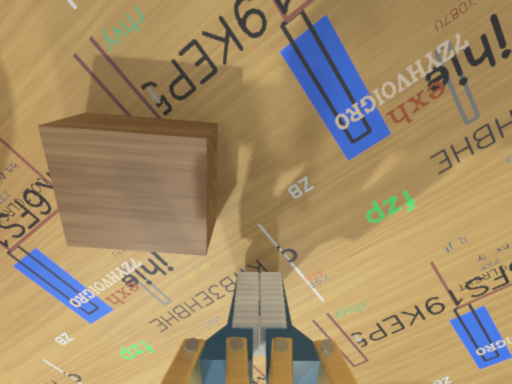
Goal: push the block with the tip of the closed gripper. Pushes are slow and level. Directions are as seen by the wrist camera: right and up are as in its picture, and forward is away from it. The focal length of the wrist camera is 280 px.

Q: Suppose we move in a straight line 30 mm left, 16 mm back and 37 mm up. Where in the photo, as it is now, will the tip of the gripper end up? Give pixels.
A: (186, 209)

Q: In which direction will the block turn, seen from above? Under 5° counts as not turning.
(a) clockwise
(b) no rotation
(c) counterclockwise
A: c

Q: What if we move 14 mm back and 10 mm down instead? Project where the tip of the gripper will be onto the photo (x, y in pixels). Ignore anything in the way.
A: (260, 322)
